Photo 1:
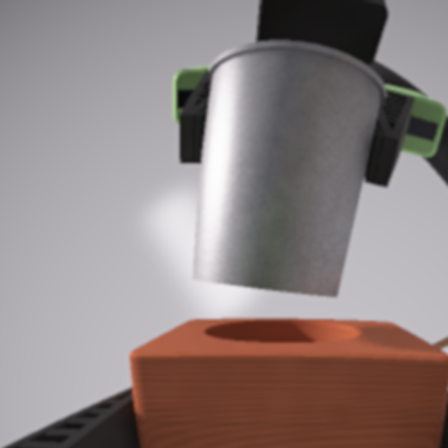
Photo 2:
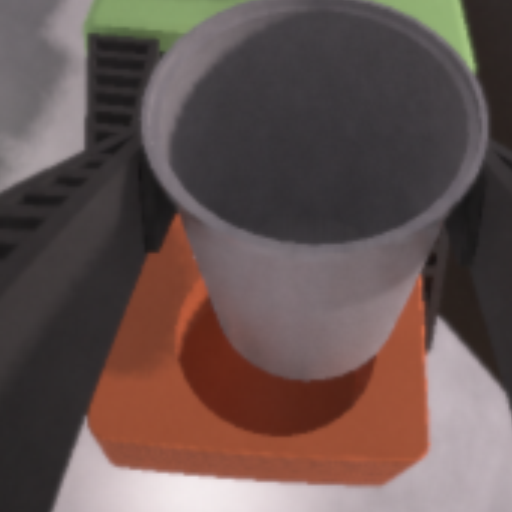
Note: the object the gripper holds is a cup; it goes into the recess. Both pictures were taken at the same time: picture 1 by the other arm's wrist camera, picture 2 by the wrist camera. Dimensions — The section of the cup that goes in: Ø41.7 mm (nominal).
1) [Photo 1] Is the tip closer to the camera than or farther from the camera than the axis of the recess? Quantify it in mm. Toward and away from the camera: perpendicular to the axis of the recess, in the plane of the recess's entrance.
Closer, 5.9 mm
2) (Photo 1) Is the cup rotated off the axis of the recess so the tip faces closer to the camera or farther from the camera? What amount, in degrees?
0 deg
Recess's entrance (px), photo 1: (282, 328)
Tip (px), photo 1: (265, 285)
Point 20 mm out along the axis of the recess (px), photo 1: (283, 263)
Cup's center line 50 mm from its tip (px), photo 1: (290, 122)
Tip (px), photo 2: (307, 292)
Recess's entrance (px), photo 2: (277, 338)
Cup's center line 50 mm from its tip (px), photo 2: (313, 155)
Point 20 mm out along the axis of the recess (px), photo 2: (287, 303)
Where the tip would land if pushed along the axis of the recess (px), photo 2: (299, 316)
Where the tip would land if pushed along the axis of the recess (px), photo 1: (265, 331)
